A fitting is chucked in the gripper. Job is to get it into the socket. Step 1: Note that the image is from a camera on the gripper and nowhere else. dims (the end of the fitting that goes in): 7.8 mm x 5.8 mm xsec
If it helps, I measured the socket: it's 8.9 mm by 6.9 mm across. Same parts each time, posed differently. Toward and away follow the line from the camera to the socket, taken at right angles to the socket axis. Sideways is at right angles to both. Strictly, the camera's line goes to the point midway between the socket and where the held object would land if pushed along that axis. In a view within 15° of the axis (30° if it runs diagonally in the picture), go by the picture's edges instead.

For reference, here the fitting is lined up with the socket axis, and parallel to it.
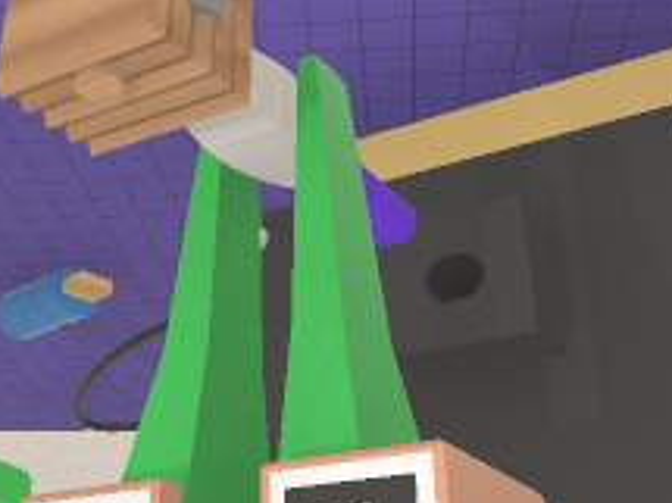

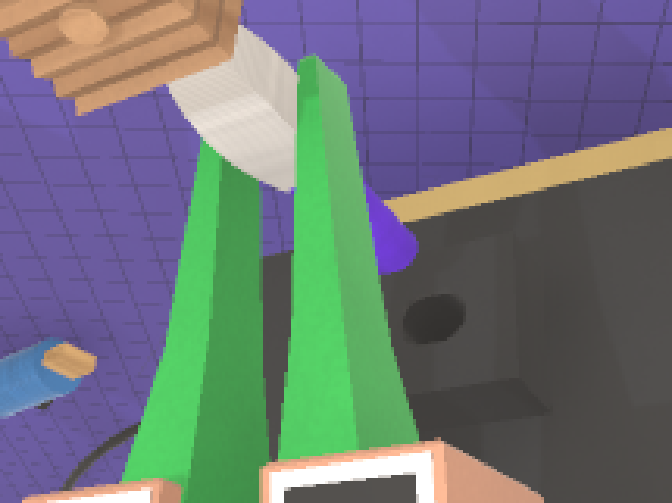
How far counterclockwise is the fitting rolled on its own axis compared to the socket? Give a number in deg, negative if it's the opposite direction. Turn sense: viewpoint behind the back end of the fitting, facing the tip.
0

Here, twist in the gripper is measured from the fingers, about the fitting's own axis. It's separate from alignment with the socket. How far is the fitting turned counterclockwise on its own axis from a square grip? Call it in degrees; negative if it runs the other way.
0
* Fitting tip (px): (391, 253)
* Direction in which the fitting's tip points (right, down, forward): [0.55, 0.58, 0.59]
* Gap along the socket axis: 9.4 mm

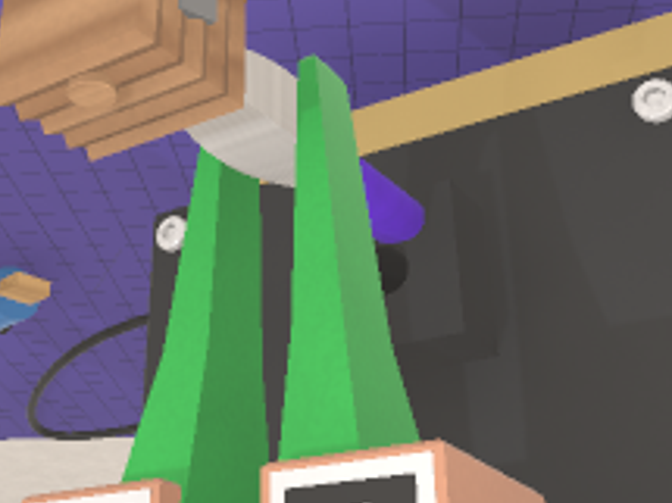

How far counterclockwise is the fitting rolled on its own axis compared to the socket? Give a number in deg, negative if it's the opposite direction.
0

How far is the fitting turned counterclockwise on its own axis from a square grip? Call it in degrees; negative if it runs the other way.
0
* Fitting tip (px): (399, 222)
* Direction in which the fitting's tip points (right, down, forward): [0.58, 0.43, 0.69]
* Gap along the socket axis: 0.3 mm

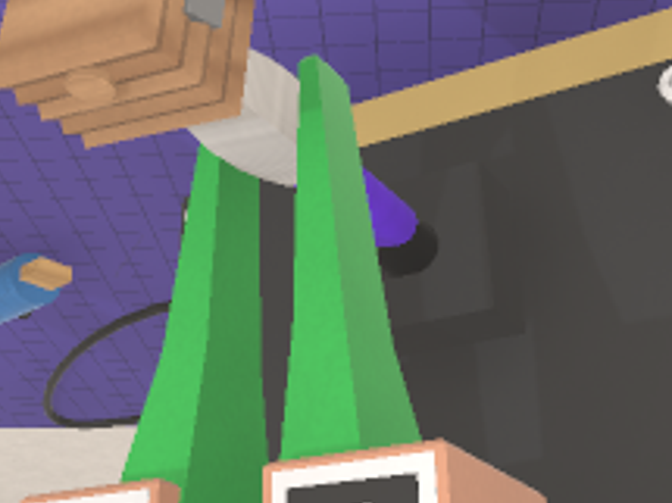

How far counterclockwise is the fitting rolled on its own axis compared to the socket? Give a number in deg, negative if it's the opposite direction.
-6

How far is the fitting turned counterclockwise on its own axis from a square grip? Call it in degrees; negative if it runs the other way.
-6
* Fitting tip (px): (391, 226)
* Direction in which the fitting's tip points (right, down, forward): [0.55, 0.45, 0.70]
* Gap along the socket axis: 3.9 mm

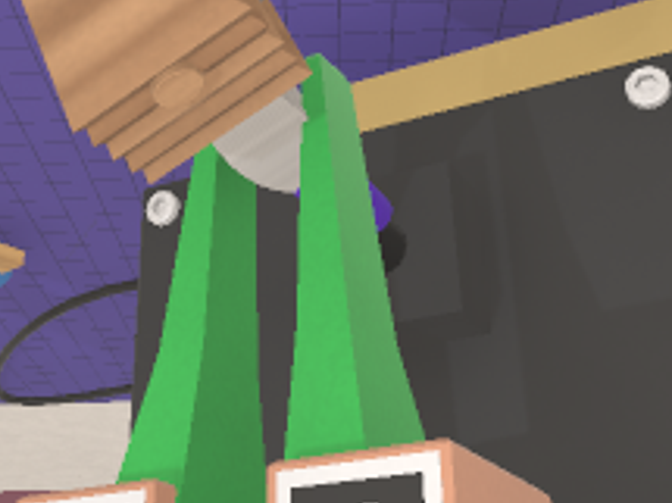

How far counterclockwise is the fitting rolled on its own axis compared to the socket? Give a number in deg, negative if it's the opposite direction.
+24

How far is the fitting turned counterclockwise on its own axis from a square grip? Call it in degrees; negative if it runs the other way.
+23
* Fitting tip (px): (366, 217)
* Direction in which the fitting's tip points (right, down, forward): [0.44, 0.41, 0.79]
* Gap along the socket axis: 0.9 mm
